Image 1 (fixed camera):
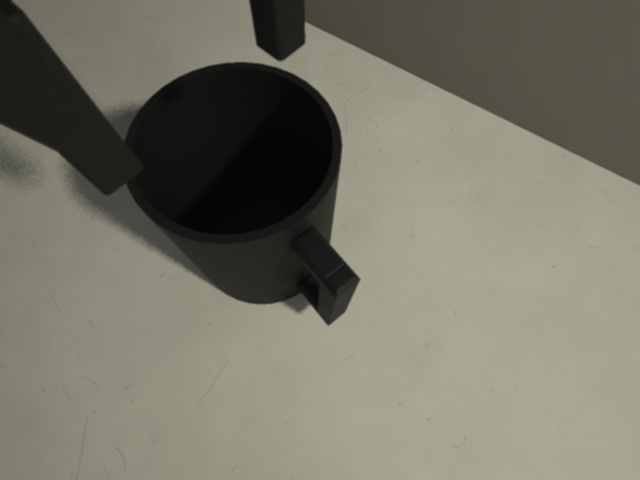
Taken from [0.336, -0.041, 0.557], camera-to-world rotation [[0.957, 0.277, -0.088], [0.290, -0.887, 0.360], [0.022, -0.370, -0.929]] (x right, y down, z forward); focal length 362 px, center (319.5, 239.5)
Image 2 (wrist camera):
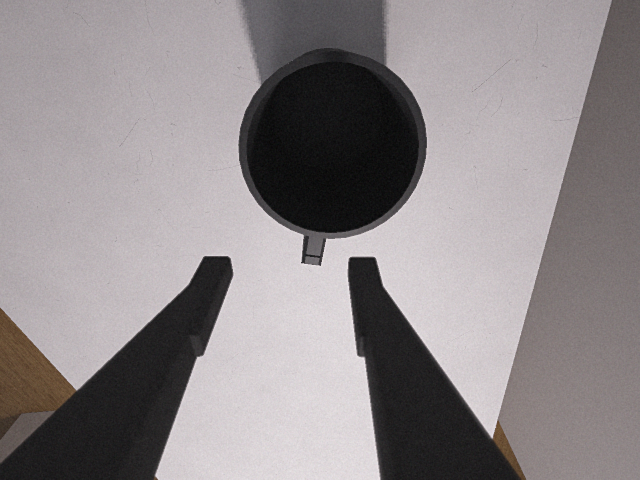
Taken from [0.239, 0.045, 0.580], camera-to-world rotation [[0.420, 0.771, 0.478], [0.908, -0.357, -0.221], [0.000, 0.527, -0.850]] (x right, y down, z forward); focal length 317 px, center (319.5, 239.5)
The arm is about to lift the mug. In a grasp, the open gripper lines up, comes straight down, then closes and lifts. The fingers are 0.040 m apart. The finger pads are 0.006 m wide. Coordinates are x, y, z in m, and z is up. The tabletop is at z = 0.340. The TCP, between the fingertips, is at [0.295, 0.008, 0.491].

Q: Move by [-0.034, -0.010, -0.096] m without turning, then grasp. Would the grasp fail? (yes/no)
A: no

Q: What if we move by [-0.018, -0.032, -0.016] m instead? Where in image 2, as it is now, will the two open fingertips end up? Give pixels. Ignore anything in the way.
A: [146, 235] and [250, 235]

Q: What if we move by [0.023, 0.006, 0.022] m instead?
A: [271, 354] and [397, 354]

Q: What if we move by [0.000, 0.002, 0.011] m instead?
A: [231, 284] and [357, 284]

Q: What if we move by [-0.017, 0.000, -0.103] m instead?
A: [257, 141] and [323, 142]

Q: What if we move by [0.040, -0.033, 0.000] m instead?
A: [218, 359] and [311, 359]

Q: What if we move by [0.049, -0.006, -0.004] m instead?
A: [285, 347] and [377, 347]

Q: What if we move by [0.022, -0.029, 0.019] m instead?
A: [184, 371] and [298, 371]
